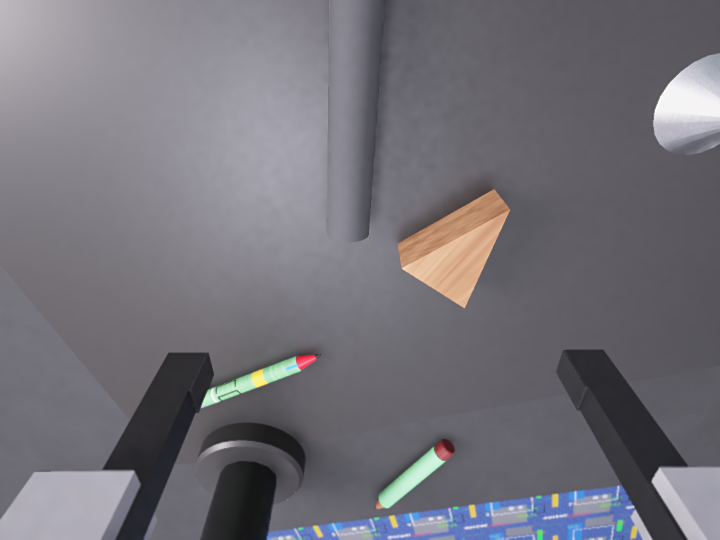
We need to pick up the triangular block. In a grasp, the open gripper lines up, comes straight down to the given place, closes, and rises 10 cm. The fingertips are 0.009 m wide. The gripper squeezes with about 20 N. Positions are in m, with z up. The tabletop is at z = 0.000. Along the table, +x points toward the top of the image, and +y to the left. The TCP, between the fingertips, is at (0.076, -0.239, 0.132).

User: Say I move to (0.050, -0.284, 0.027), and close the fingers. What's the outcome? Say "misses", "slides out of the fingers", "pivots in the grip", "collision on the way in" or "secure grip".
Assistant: secure grip

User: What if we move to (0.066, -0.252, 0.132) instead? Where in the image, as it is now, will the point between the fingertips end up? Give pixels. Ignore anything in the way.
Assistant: (424, 384)

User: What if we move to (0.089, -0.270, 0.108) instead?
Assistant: (471, 283)

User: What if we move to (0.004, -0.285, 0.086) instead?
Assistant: (469, 404)
